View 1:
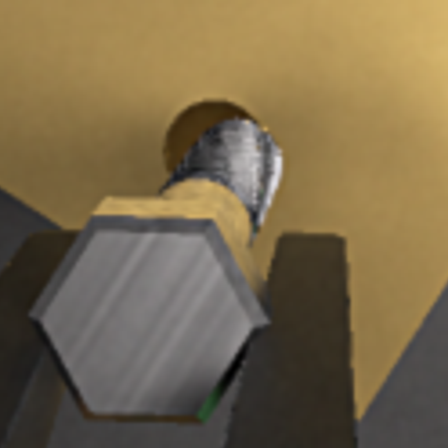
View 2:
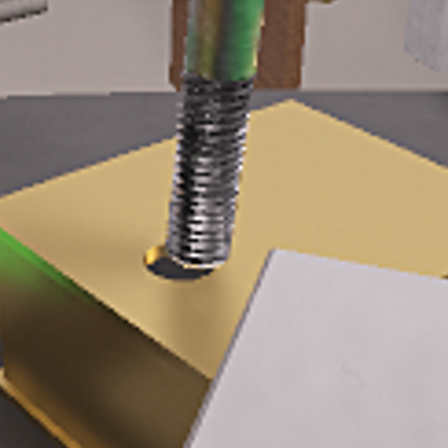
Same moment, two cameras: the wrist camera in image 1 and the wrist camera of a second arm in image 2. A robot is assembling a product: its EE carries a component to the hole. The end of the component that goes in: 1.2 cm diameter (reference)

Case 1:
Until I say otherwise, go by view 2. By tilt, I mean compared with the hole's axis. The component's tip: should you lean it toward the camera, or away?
toward
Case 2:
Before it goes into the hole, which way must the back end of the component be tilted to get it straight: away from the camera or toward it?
The back end must be tilted 3° away from the camera.
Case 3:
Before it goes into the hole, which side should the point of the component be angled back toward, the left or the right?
It should be angled back toward the right.
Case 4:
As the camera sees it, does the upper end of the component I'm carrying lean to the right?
Yes
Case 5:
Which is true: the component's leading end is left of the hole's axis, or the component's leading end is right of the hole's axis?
Right
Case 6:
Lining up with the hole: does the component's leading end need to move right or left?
Left
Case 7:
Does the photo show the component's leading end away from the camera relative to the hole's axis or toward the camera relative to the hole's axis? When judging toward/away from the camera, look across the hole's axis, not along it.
Toward
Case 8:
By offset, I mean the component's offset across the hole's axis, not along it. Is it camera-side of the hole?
Yes.
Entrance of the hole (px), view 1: (214, 151)
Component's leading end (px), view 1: (236, 163)
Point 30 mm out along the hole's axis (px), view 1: (162, 193)
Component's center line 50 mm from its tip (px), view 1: (179, 266)
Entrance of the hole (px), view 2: (180, 260)
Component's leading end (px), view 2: (197, 251)
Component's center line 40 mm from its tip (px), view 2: (221, 45)
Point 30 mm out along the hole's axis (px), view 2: (186, 110)
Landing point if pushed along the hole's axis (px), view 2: (196, 267)
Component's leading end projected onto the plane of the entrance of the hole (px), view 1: (240, 159)
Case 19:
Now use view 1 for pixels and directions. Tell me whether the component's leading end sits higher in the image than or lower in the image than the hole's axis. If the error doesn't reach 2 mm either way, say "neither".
neither
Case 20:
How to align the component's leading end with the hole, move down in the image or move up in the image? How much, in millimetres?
Up, 1 mm
